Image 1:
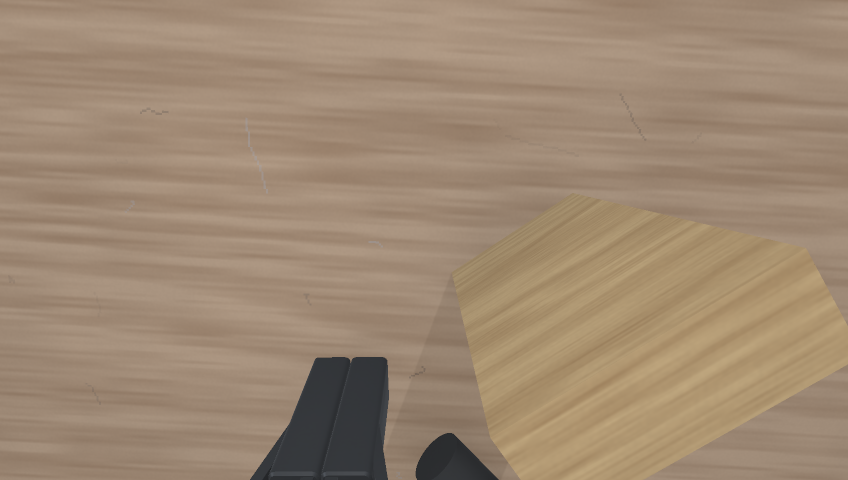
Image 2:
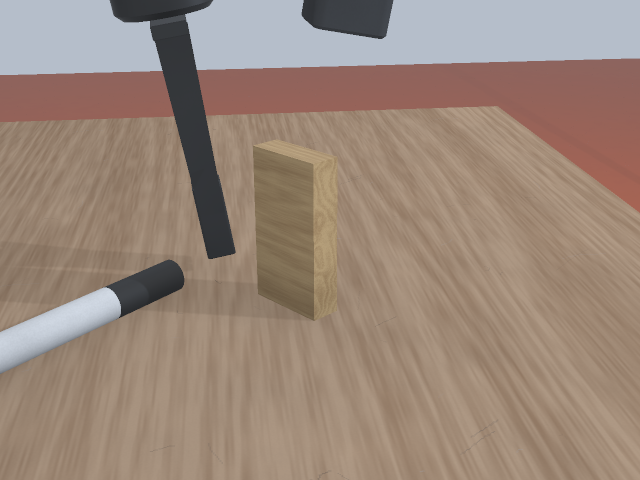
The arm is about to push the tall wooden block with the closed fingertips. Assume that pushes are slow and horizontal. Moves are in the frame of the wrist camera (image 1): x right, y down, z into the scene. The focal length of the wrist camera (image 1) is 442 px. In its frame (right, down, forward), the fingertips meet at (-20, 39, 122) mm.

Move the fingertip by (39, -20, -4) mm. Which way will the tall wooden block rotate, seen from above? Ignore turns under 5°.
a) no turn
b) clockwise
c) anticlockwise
c

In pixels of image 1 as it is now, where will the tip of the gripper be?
(496, 309)

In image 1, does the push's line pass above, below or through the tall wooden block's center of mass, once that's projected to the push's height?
Below it
